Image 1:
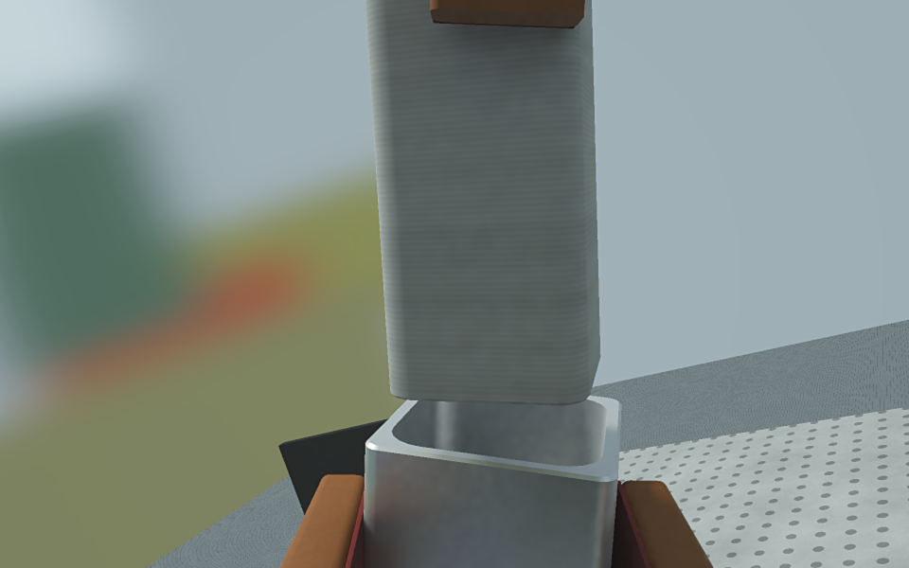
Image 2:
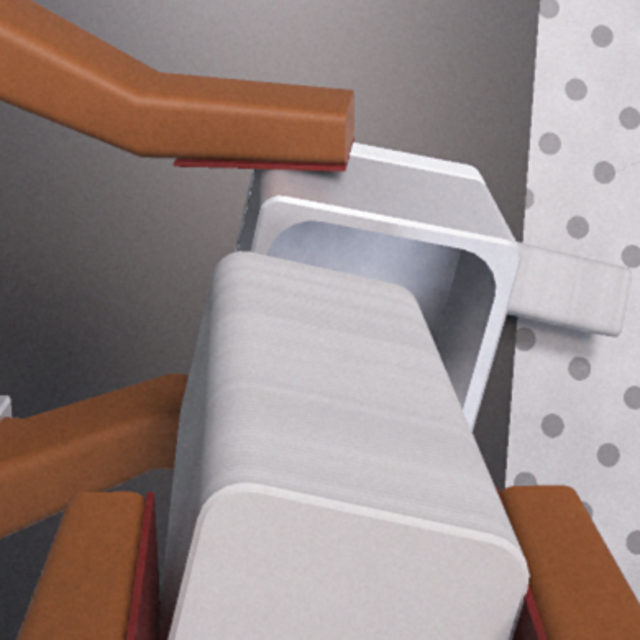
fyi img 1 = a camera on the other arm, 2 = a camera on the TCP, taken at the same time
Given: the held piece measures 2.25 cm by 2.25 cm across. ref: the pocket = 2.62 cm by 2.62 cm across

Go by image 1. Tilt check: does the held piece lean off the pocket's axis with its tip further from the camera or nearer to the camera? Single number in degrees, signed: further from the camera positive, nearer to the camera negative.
0

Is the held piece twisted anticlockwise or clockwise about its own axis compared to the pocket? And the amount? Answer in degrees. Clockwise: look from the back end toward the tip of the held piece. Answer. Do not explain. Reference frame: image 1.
Clockwise, 1 degree

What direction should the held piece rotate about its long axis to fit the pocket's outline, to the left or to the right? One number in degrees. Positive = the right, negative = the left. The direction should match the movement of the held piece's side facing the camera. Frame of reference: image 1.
1

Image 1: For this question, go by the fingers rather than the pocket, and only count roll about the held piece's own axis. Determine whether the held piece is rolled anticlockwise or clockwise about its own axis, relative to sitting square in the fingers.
Clockwise

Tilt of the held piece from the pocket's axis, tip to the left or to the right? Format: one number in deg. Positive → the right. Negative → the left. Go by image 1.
5

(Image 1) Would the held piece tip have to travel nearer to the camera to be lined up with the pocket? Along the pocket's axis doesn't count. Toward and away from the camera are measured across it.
No

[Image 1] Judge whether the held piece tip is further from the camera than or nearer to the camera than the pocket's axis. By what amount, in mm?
Nearer, 8 mm
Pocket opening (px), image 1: [505, 419]
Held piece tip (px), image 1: [501, 374]
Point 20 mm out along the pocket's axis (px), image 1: [513, 271]
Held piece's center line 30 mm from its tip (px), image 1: [490, 123]
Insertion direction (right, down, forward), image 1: [-0.04, 0.99, 0.15]
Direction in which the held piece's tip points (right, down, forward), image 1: [0.05, 0.99, 0.13]
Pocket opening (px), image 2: [365, 339]
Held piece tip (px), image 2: [298, 364]
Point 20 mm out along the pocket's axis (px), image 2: [382, 430]
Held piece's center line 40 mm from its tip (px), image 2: [322, 562]
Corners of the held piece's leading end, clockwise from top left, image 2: [219, 244], [425, 289], [373, 480], [174, 436]
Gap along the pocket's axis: 8 mm
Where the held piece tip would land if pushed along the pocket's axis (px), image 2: [295, 329]
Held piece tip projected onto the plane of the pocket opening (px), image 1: [498, 441]

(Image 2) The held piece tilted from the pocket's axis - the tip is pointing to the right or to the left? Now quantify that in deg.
Left, 1 degree

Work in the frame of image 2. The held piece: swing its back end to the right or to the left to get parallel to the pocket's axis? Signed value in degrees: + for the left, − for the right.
1
